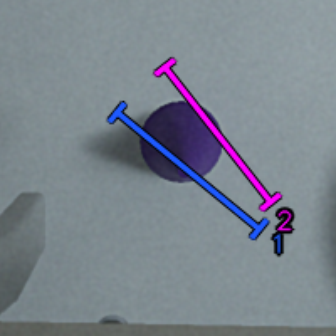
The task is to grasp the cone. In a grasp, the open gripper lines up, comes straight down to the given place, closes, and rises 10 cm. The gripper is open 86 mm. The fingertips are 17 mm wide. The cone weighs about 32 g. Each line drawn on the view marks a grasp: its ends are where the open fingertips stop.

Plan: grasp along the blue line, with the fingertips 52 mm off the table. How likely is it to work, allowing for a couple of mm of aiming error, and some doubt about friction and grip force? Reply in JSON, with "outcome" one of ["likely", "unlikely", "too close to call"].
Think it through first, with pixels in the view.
Open fingertips: (117, 112) and (259, 229)
Way in: clear.
The fingers overlap it by 3 mm from their tips.
Width at the pads: 8 mm
Once gripped, the pads press on it about 20° from head-on.
Weight: about 32 g
Center of mass: (182, 149), 0 mm horizontally from the middle of where it's gripped
The pads can hold that.
Answer: {"outcome": "likely"}
